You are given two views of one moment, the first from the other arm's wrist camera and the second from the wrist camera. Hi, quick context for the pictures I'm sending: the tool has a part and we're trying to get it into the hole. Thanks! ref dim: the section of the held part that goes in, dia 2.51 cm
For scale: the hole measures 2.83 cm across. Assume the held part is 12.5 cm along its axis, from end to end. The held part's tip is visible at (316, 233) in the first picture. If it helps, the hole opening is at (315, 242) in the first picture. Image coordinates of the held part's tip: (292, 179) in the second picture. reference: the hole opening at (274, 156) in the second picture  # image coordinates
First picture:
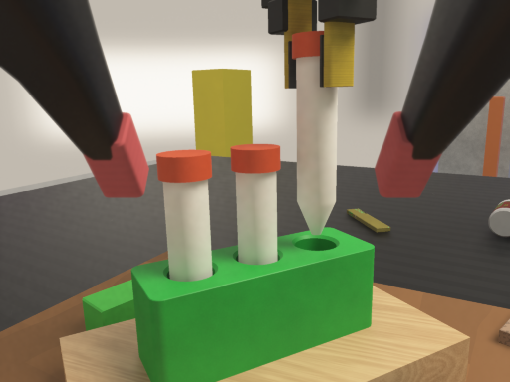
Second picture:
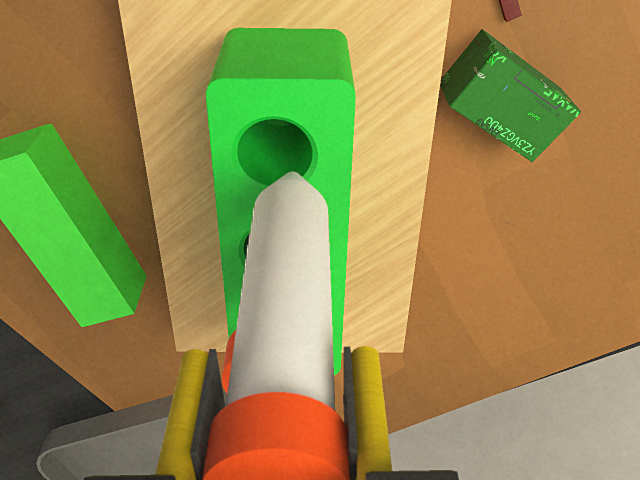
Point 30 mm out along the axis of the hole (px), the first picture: (315, 199)
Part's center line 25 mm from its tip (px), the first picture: (316, 197)
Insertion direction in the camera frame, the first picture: [0.02, 0.97, 0.23]
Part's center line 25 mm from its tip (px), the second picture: (290, 217)
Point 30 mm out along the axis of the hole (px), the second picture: (270, 199)
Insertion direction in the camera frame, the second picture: [-0.01, -0.59, 0.81]
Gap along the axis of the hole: 8.9 mm
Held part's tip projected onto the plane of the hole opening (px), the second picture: (293, 167)
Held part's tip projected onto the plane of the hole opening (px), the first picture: (316, 246)
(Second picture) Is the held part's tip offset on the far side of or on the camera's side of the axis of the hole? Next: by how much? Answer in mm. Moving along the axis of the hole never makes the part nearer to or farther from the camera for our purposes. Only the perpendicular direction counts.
4.0 mm to the far side
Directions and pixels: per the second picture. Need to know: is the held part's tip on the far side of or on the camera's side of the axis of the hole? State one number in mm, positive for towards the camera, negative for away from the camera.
-4.0
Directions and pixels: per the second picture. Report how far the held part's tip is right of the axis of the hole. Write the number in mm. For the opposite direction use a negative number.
+7.2
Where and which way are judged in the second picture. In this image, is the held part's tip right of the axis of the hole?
Yes
